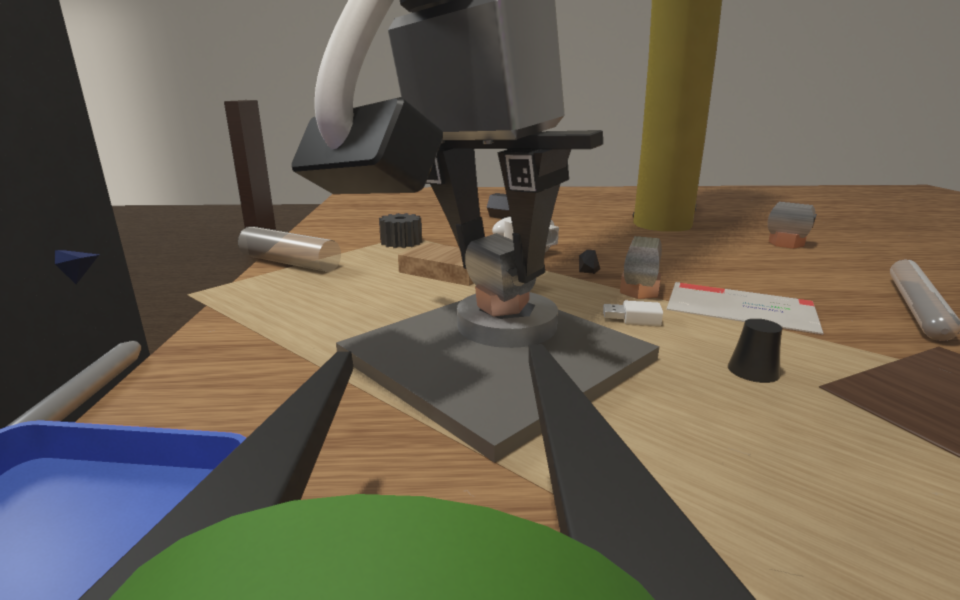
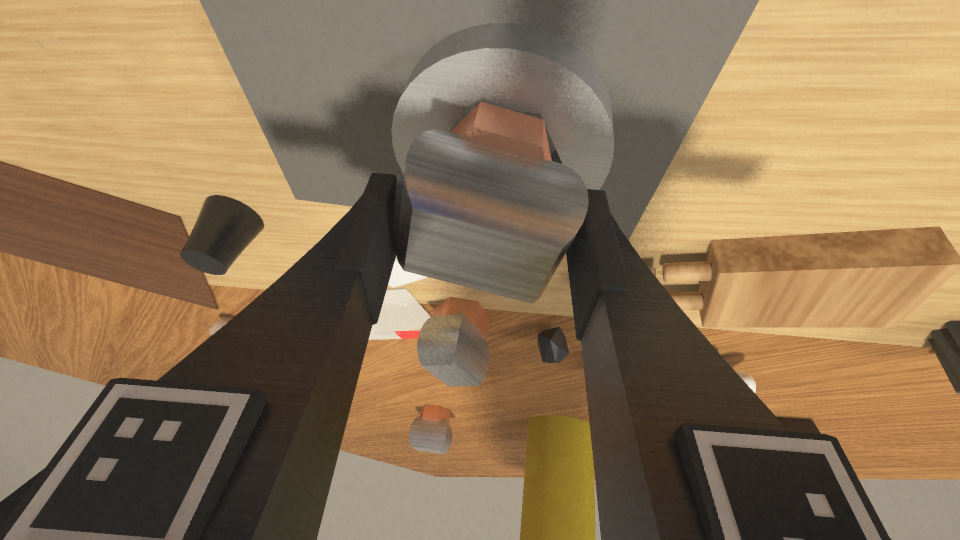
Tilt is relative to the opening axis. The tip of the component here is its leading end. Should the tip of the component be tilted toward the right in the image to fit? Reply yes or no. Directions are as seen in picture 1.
no
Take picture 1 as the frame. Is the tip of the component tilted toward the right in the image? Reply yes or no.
yes
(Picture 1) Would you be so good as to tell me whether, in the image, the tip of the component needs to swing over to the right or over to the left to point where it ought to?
It needs to swing 6° over to the left.
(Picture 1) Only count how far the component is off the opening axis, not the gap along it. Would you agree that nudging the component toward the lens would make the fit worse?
Yes
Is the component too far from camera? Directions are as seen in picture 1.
No
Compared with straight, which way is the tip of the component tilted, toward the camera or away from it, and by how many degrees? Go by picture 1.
Away from the camera, 6°
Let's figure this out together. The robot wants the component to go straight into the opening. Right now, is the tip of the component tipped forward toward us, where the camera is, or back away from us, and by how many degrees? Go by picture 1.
Back away from us, 6 degrees.
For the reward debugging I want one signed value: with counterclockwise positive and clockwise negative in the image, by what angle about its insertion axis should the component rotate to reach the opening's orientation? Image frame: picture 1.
10°
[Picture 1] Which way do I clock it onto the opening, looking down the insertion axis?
Counterclockwise
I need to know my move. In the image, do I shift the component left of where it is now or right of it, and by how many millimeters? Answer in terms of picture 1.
Right of it, 2.1 mm
